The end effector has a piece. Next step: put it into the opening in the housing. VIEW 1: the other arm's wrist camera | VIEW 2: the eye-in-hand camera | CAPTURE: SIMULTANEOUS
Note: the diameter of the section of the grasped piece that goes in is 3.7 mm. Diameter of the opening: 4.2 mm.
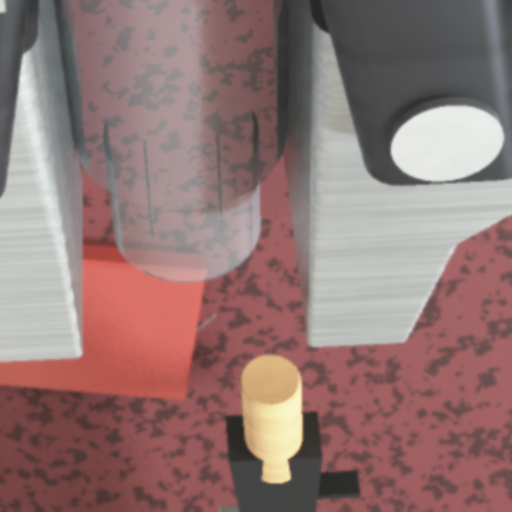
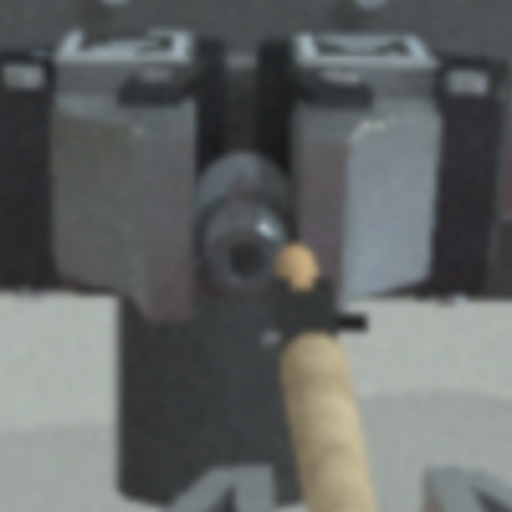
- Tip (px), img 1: (270, 379)
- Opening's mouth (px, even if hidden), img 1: (186, 228)
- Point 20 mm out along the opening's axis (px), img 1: (198, 417)
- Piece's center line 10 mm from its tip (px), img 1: (274, 455)
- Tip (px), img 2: (294, 263)
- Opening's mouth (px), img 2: (245, 262)
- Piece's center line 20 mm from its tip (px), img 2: (310, 348)
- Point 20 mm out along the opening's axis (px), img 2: (249, 326)
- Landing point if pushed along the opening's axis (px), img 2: (289, 231)
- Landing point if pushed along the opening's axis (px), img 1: (270, 270)

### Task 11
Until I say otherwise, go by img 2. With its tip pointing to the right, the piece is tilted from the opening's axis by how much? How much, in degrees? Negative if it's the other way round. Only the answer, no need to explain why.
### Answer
-1

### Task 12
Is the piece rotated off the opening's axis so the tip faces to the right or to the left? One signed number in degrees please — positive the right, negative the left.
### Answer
-1

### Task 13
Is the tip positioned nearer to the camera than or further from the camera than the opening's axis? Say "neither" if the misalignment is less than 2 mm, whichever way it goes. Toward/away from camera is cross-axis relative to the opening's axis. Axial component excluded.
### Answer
Nearer

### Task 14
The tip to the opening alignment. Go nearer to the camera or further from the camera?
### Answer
Further

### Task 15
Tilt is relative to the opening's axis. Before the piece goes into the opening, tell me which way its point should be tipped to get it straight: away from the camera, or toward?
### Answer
Away

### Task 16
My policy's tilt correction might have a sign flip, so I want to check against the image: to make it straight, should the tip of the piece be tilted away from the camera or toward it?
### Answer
The tip should be tilted away from the camera.

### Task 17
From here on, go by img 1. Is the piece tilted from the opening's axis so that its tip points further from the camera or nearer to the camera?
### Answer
Nearer

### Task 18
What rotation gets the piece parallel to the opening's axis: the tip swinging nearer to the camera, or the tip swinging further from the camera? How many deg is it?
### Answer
Further, 4°
